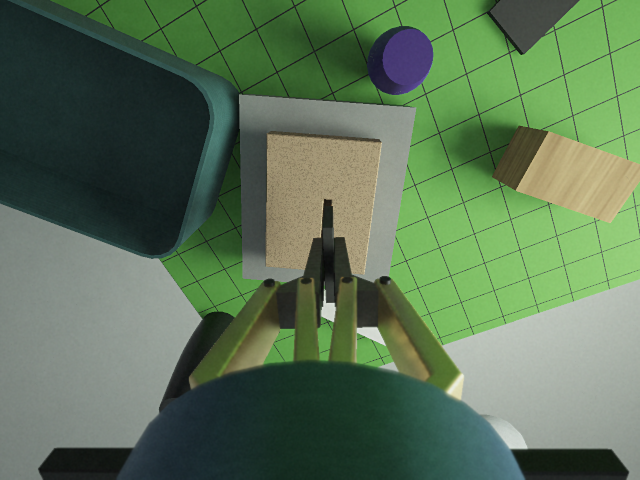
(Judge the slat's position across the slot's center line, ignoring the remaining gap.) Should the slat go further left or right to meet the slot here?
left
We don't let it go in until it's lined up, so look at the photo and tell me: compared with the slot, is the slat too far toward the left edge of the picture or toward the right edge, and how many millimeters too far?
Toward the right edge, 3.5 mm
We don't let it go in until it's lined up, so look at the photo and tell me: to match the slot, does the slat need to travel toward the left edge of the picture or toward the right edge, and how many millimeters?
Toward the left edge, 3.5 mm
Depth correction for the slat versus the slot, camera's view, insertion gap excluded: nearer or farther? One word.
farther
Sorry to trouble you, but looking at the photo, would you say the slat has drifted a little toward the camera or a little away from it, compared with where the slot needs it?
toward
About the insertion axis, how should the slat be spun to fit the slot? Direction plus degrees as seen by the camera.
CW 7°
